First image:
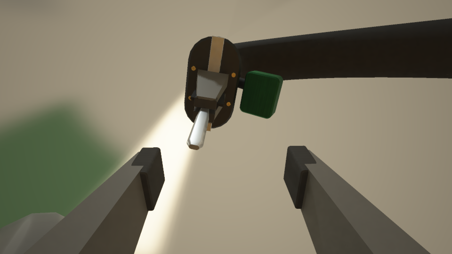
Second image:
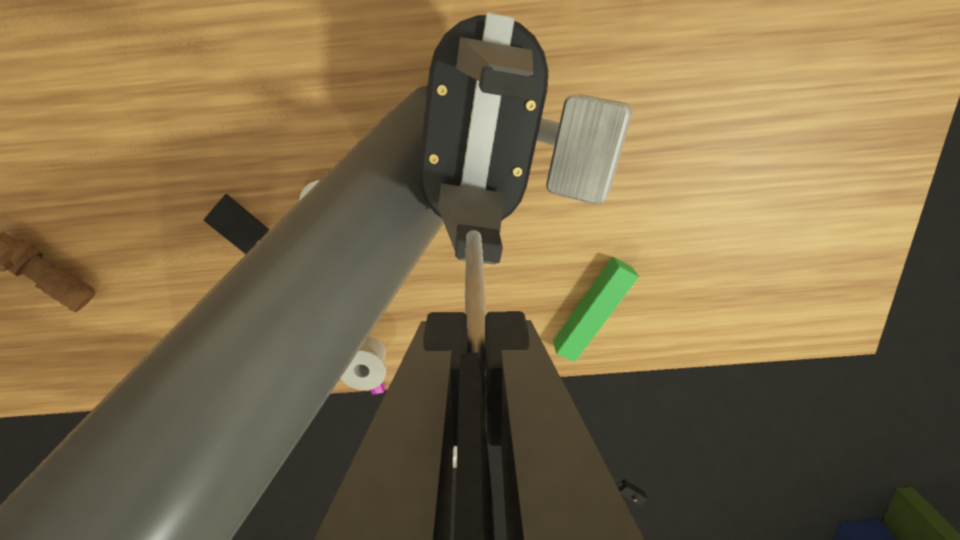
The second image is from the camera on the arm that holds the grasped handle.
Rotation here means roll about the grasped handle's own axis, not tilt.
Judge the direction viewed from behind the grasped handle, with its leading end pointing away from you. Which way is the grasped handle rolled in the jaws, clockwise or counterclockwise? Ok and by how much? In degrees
counterclockwise, 4 degrees

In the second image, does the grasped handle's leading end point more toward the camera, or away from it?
away

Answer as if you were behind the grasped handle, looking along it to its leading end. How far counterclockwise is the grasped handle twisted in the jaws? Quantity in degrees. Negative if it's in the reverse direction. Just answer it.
+4

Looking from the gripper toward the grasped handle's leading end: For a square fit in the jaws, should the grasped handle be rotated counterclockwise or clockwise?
clockwise
